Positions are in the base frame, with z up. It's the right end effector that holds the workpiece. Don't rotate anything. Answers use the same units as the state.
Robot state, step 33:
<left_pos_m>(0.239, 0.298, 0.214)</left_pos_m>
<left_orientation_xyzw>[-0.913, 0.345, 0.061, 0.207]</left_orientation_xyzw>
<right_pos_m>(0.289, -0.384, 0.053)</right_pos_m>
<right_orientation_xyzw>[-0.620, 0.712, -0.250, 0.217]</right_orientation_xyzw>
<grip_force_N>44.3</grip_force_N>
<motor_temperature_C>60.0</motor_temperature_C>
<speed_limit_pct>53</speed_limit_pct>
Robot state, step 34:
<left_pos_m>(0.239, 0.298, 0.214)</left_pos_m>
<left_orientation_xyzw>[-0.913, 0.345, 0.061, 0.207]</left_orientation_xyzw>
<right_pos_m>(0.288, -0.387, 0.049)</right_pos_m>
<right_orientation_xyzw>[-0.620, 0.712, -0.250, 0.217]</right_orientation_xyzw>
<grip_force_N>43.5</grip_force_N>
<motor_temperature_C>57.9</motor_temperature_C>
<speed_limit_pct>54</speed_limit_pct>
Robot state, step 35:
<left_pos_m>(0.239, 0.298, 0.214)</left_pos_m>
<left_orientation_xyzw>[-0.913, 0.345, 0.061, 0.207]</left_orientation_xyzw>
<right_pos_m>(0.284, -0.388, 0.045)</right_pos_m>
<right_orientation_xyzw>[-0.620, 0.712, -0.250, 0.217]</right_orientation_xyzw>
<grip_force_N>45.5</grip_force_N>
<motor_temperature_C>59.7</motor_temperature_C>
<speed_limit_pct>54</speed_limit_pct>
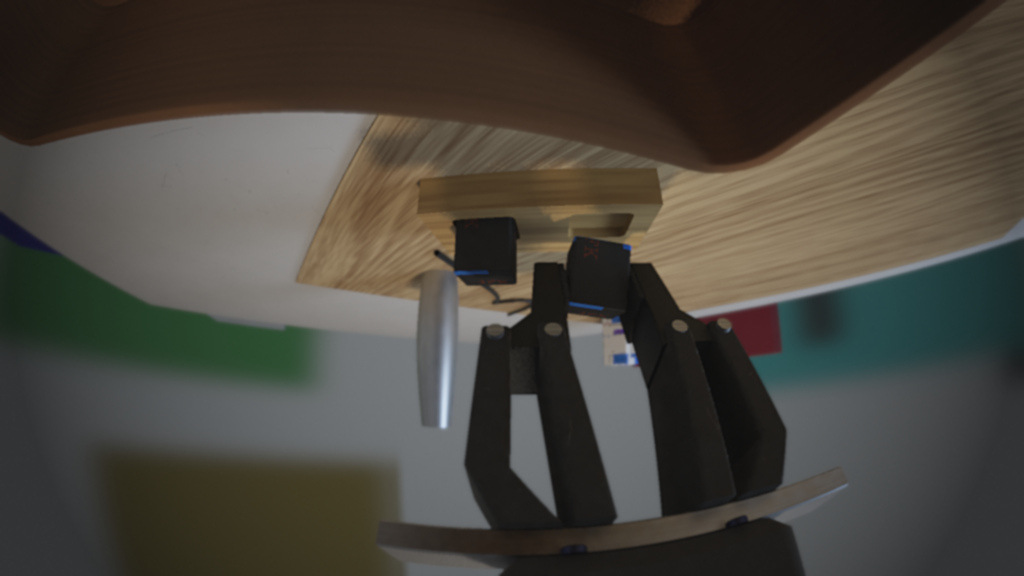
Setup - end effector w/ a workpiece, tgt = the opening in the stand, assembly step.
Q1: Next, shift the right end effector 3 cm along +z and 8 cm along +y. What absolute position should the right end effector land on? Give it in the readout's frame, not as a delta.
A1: (0.284, -0.308, 0.075)
